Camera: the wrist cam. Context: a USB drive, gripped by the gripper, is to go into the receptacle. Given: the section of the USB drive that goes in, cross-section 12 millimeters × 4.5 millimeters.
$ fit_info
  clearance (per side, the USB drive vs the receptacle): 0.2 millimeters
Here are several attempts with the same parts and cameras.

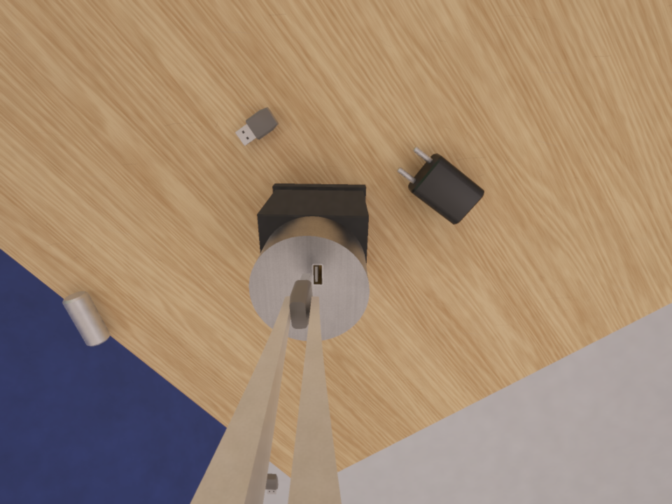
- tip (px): x=307, y=283
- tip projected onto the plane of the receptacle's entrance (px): x=309, y=274

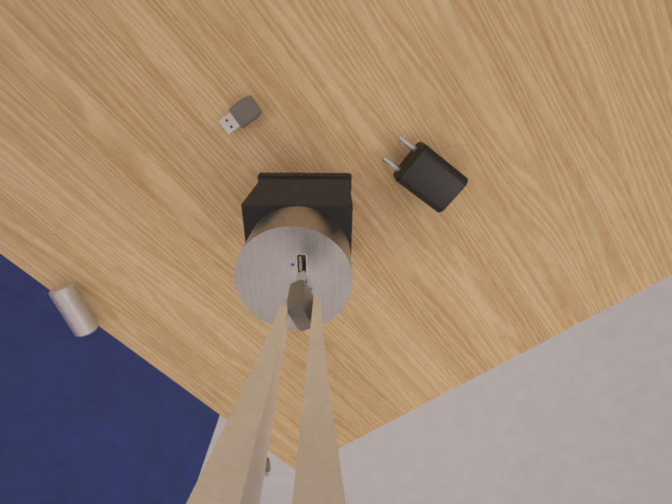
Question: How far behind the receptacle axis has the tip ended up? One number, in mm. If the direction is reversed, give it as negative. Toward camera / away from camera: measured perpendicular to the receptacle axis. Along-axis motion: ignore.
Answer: 1.0
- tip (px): x=305, y=280
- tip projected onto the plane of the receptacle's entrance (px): x=307, y=267

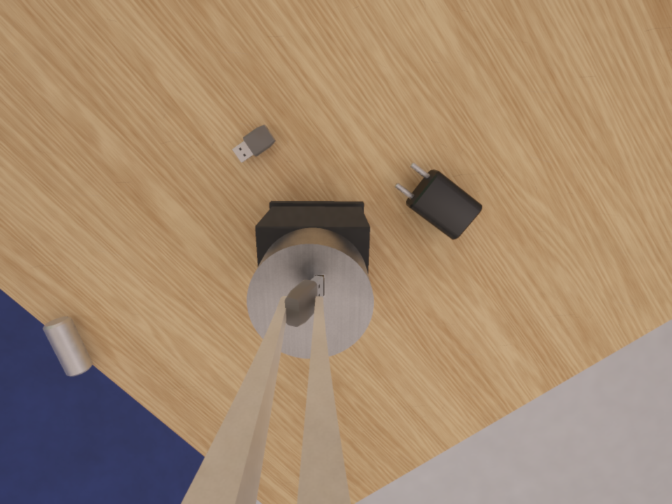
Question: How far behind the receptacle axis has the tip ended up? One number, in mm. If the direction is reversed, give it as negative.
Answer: -0.1
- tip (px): x=319, y=286
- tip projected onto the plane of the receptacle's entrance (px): x=319, y=285

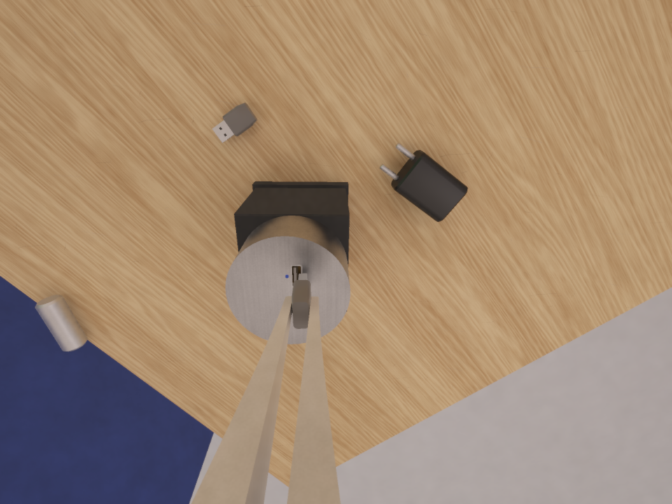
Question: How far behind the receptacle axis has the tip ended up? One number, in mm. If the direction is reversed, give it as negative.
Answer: 1.2
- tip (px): x=303, y=283
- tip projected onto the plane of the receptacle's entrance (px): x=304, y=279

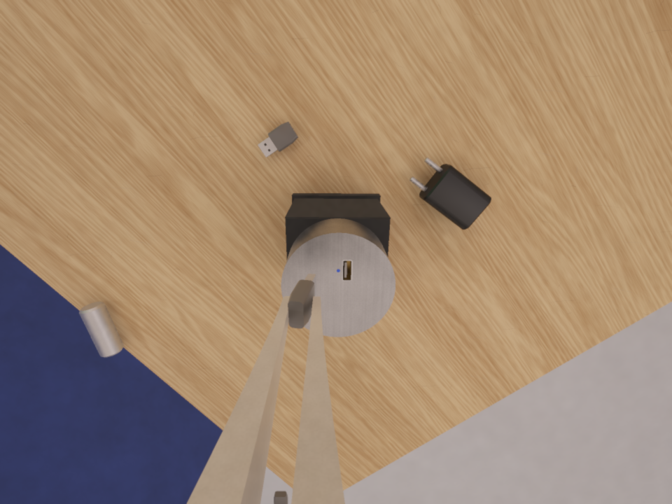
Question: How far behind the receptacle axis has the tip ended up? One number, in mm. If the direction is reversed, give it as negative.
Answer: -1.4
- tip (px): x=312, y=283
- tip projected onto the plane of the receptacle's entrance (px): x=314, y=268

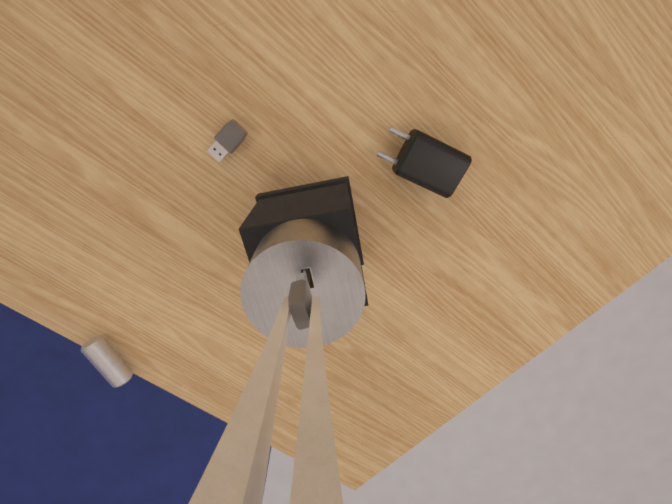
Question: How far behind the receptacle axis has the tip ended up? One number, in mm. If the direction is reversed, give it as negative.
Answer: 1.0
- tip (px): x=304, y=282
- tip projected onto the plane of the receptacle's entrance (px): x=304, y=280
